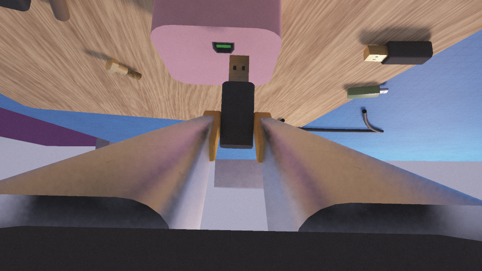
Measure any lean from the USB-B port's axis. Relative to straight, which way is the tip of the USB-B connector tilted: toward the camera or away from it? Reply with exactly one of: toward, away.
toward
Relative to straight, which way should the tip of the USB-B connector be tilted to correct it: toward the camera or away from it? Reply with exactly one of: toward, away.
away
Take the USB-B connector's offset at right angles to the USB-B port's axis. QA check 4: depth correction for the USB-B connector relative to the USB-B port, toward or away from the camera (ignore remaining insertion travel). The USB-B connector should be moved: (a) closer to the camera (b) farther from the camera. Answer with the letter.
b
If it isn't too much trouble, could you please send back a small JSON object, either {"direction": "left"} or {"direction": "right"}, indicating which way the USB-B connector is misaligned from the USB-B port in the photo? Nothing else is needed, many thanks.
{"direction": "right"}
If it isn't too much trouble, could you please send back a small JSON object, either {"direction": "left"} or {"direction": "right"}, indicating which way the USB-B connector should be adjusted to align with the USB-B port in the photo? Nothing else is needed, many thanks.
{"direction": "left"}
